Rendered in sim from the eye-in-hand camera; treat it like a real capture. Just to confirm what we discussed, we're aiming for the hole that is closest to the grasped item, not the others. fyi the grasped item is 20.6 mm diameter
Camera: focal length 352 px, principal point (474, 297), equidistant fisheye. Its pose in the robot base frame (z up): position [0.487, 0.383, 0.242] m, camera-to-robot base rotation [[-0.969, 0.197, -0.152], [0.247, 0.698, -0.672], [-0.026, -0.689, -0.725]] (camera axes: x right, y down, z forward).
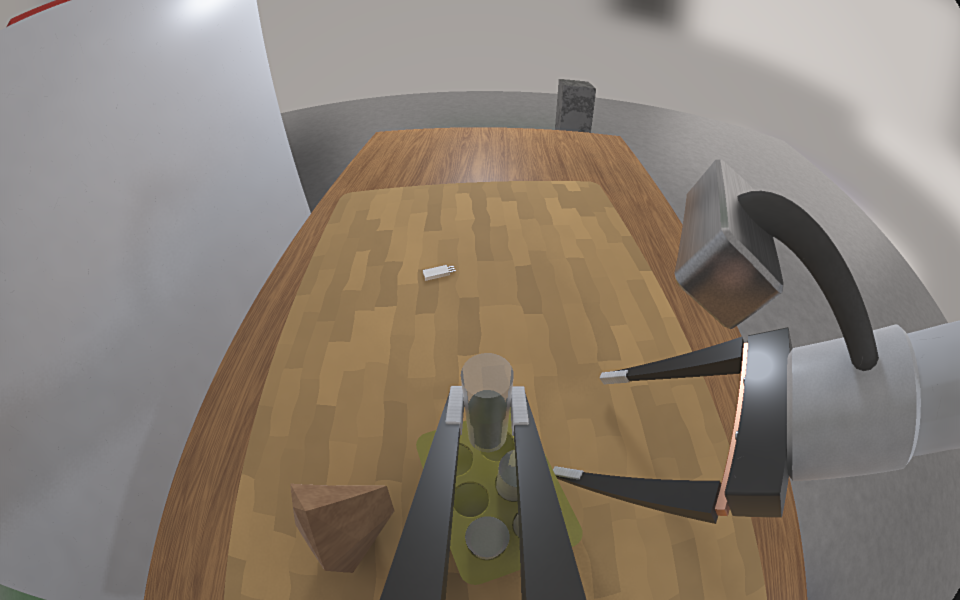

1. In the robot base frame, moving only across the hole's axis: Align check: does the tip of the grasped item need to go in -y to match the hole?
Yes
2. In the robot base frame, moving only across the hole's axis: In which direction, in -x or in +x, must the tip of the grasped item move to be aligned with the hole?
-x
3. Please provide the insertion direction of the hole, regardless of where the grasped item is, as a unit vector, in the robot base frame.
[0.00, 0.00, -1.00]
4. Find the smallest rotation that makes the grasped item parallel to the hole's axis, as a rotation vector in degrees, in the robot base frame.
[0, 0, 0]
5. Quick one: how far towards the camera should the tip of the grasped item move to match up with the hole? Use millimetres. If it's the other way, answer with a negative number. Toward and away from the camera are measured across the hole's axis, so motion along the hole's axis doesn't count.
-5
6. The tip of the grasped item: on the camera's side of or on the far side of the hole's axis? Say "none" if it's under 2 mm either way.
Camera's side
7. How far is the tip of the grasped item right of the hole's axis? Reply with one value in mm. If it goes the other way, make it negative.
-6
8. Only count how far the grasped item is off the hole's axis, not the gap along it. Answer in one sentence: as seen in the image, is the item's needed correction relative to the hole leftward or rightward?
Its needed correction is rightward.
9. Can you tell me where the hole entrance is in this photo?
(497, 444)
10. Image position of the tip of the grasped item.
(487, 435)
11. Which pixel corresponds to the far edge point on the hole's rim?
(497, 429)
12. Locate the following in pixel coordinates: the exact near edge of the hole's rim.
(496, 461)
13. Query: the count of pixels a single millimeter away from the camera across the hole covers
1.5
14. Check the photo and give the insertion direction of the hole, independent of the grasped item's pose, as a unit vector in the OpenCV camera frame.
[0.03, 0.69, 0.72]
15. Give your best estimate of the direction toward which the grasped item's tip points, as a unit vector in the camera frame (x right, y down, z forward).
[0.03, 0.69, 0.72]
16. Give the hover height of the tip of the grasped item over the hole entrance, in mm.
29
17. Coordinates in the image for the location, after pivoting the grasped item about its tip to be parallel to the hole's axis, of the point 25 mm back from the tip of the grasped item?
(487, 416)
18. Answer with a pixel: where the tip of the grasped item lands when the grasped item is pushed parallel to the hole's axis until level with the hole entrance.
(487, 451)
